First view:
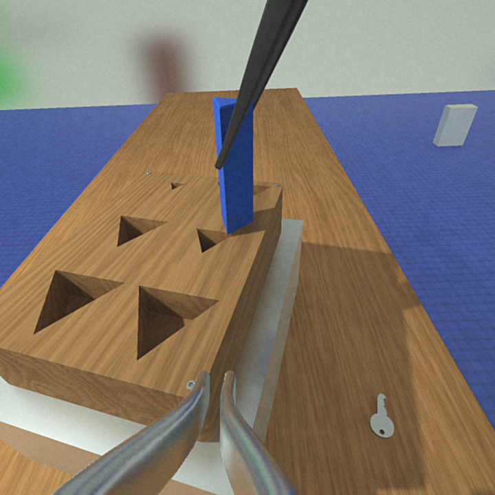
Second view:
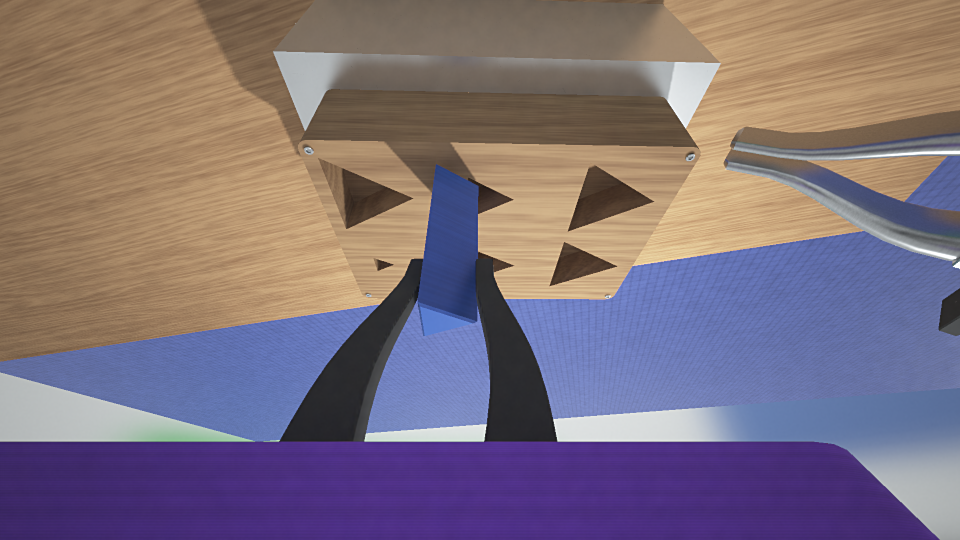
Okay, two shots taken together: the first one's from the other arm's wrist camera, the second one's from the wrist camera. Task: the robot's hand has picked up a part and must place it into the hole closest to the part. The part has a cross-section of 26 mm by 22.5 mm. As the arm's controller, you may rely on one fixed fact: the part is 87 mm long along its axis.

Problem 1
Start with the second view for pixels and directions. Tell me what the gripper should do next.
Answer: Shift the part 18.3 mm right and 11.7 mm to the far side. Then guide it straight in.
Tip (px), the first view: (234, 224)
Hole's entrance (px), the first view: (211, 237)
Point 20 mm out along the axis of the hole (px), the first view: (207, 214)
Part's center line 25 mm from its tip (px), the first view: (232, 195)
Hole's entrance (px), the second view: (483, 199)
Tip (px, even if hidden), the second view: (451, 183)
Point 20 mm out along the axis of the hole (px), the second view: (483, 224)
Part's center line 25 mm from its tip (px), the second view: (448, 214)
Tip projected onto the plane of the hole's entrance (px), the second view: (451, 182)
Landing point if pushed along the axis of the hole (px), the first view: (234, 225)
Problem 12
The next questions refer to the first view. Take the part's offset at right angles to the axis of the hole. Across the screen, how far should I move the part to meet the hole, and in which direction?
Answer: 18.0 mm to the left
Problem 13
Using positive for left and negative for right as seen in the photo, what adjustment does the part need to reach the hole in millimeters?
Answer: +18.0 mm
